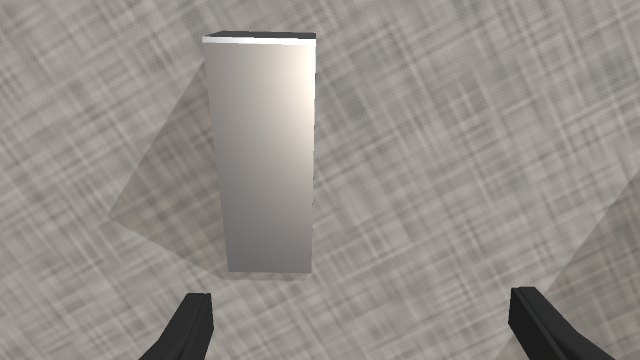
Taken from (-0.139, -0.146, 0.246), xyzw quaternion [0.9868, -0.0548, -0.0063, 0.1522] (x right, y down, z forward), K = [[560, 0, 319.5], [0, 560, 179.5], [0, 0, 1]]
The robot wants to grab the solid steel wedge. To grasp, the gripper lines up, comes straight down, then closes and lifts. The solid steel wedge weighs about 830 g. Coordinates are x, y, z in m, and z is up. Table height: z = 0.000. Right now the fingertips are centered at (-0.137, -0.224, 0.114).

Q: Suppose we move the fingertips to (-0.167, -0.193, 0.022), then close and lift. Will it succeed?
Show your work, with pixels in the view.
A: Open fingertips: (166, 133) and (360, 129)
Their height above the table: 0.022 m
Way in: clear.
The fingers overlap it by 0.011 m from their tips.
Width at the pads: 0.039 m
Once gripped, the pads press on it head-on.
Weight: about 830 g
Center of mass: (266, 130), 0.002 m horizontally from the middle of where it's gripped
The pads can hold that.
Answer: Yes.
